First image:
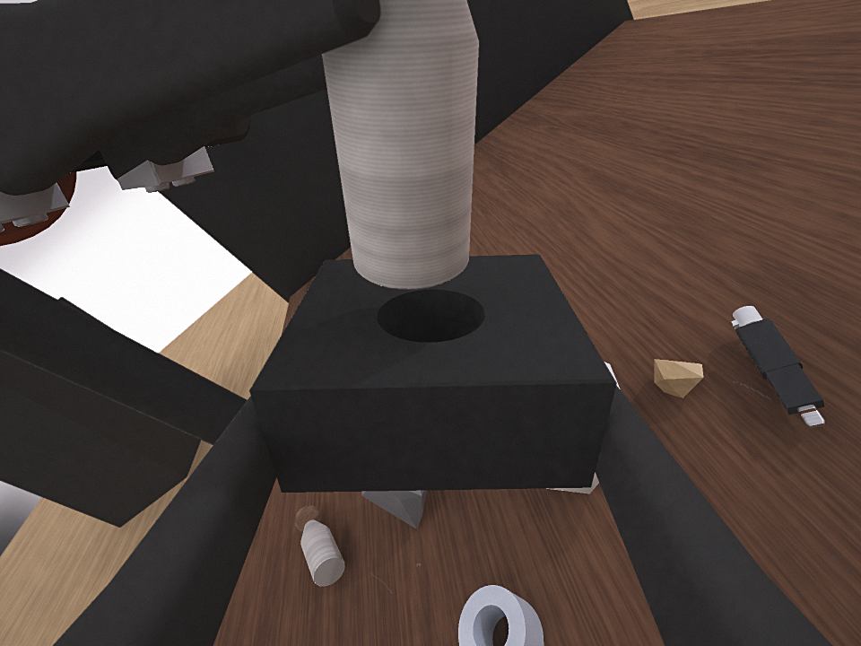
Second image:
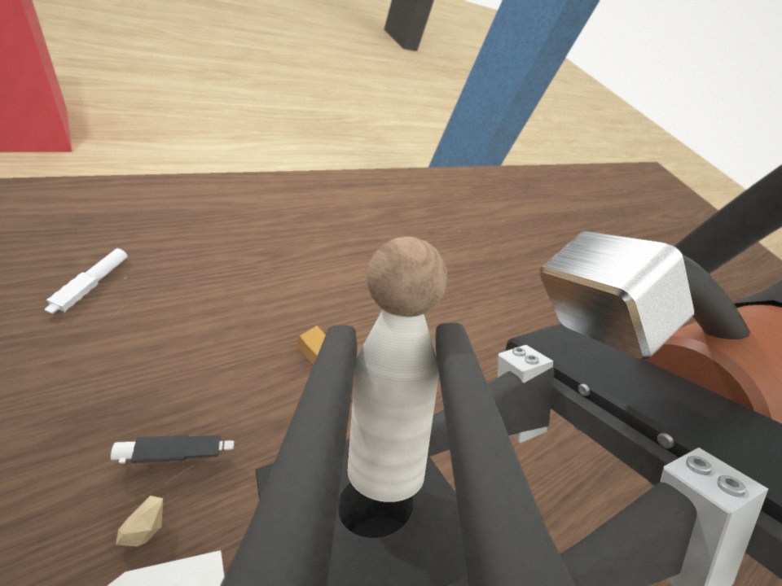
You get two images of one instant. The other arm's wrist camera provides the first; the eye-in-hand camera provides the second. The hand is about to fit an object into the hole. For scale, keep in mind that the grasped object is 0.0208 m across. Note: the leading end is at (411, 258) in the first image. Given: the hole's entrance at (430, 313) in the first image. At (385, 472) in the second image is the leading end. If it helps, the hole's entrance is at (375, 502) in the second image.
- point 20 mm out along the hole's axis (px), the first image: (427, 214)
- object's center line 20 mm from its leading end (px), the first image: (405, 143)
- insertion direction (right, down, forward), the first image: [0.03, 0.86, 0.51]
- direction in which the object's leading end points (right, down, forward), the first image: [0.02, 0.78, 0.63]
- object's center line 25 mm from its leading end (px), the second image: (394, 390)
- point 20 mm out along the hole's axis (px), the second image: (371, 446)
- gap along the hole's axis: 12.8 mm
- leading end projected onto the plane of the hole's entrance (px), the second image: (387, 507)
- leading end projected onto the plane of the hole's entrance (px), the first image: (414, 319)

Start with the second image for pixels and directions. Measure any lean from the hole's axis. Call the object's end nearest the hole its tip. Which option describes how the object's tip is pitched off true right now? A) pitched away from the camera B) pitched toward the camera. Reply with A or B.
B

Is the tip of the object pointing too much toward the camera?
Yes

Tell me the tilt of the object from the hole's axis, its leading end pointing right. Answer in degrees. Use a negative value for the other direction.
-8

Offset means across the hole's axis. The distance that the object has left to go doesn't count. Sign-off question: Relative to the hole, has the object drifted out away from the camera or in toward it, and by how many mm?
In toward the camera, 2.1 mm

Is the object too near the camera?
Yes

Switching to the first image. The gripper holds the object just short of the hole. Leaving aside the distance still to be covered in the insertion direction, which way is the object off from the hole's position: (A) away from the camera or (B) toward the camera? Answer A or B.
B
